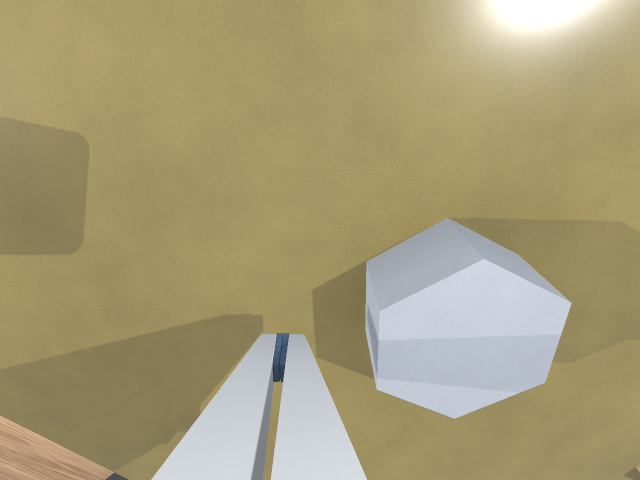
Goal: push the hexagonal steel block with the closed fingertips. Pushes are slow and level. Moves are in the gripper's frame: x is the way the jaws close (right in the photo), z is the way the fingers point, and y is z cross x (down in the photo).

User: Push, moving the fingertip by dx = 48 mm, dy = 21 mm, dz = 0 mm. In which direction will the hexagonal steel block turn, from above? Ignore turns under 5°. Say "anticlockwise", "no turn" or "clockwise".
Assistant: anticlockwise

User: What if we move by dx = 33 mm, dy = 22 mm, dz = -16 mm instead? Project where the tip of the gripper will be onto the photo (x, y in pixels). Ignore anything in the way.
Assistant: (379, 427)

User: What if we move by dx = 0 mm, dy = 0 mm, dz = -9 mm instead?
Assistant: (281, 360)

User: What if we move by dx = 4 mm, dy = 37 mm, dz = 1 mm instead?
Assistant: (295, 410)

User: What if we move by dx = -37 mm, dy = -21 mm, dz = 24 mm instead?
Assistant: (189, 253)
